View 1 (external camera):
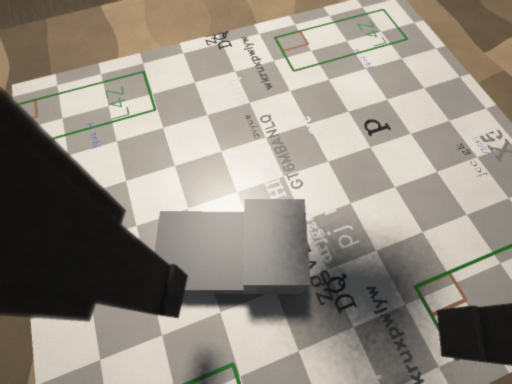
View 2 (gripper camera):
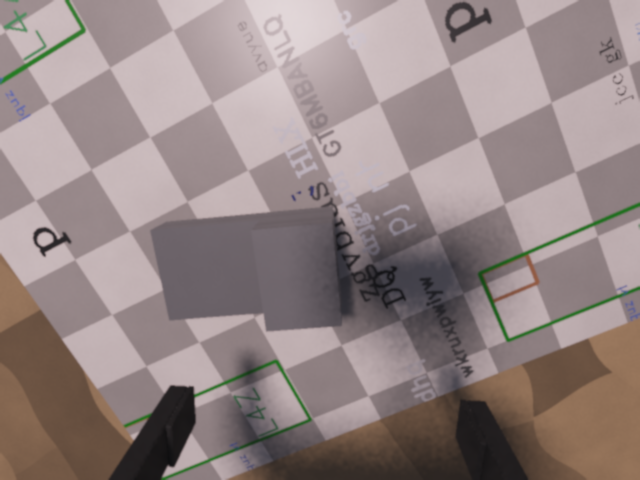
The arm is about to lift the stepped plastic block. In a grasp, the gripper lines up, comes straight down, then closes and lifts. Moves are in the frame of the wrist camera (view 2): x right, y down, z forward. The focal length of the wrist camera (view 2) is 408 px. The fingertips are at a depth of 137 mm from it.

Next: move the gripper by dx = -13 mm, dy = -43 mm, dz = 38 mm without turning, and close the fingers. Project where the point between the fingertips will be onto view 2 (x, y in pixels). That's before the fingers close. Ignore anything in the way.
(293, 273)

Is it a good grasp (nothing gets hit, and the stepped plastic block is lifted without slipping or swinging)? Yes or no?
Yes
